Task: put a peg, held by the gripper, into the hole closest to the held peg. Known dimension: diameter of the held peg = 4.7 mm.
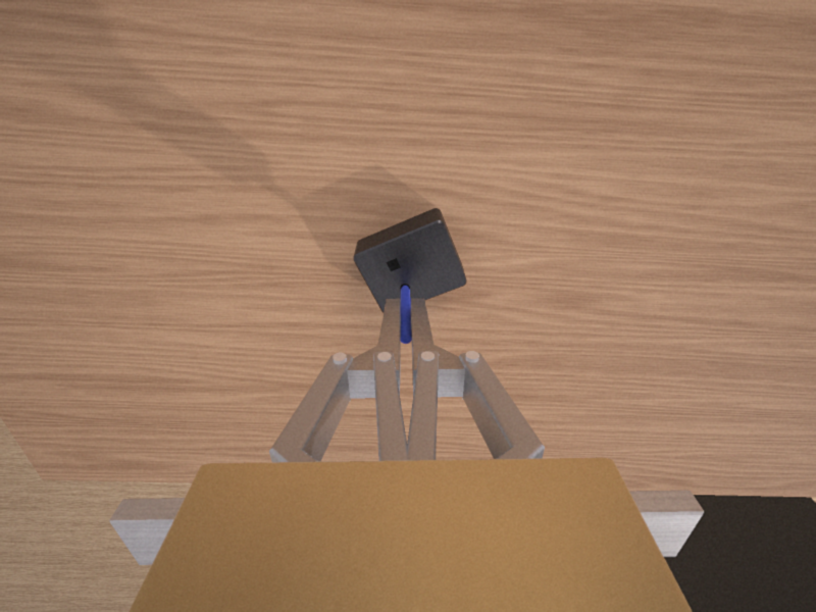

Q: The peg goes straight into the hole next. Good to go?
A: Yes. It's lined up and straight, so push it straight in.
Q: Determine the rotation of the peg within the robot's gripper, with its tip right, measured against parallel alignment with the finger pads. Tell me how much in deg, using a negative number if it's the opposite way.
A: 0
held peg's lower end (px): (405, 288)
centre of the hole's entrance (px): (405, 288)
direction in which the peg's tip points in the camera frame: [-0.01, -0.52, 0.85]
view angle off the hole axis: 29 degrees
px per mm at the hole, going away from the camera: 1.8
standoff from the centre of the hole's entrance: 0.2 mm
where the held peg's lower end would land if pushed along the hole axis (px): (405, 288)
